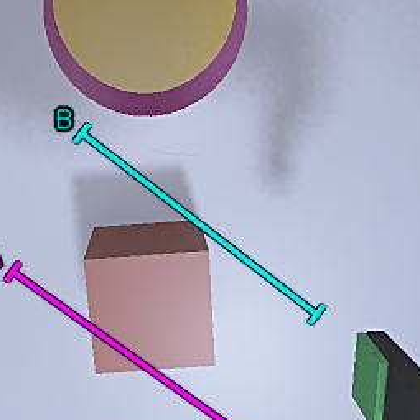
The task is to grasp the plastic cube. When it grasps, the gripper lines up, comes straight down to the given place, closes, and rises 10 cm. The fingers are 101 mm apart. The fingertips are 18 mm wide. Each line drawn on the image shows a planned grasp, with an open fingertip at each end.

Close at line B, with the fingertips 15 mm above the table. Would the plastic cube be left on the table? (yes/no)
yes
